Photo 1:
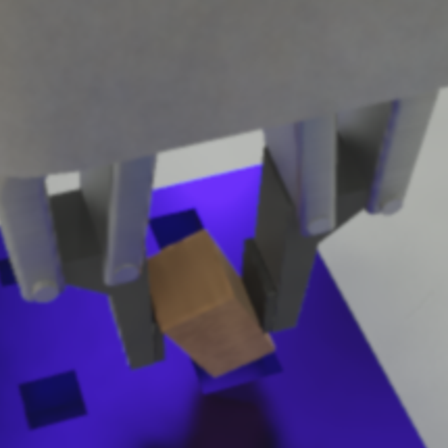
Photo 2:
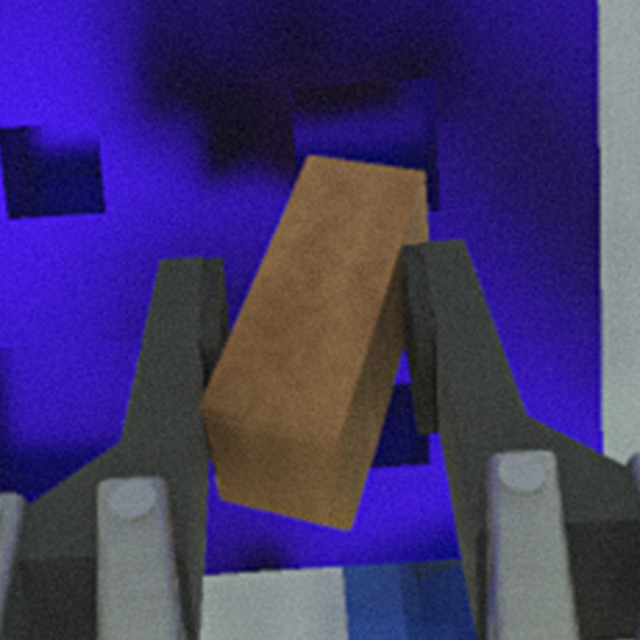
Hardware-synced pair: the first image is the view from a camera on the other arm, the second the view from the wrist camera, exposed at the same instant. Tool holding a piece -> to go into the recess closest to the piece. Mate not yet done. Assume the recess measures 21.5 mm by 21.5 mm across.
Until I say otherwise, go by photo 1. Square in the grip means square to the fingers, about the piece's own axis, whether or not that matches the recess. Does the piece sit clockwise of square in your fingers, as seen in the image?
No
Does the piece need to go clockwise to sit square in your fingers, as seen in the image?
Yes
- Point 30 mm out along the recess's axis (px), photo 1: [229, 271]
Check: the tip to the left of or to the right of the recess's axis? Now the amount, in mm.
0.8 mm right
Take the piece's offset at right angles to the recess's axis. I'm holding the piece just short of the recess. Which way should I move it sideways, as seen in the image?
Left.
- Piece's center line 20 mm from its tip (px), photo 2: [331, 314]
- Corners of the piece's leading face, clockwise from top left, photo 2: [316, 156], [419, 171], [425, 249], [326, 232]
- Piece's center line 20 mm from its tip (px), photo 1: [212, 311]
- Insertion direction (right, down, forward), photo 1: [0.02, 0.59, 0.81]
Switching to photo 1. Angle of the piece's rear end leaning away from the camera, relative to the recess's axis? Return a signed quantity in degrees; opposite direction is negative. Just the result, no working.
-23
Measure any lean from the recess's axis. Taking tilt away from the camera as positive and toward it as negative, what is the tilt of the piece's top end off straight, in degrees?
-23°
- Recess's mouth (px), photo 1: [230, 351]
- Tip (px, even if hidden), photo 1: [233, 335]
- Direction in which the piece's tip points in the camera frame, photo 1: [0.26, 0.21, 0.94]
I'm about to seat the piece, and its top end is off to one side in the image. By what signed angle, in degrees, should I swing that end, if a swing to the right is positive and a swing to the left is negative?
14°
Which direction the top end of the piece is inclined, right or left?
It is inclined to the left.
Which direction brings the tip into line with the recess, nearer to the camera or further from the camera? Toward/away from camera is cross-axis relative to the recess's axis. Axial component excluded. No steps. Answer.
Further
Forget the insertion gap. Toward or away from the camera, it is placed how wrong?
Too much toward the camera
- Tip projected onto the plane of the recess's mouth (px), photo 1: [233, 360]
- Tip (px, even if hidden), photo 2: [371, 203]
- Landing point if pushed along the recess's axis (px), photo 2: [365, 170]
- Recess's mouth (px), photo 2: [366, 149]
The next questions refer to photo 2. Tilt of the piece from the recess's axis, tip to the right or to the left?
Right
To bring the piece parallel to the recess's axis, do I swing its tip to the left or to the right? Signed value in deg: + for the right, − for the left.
-22
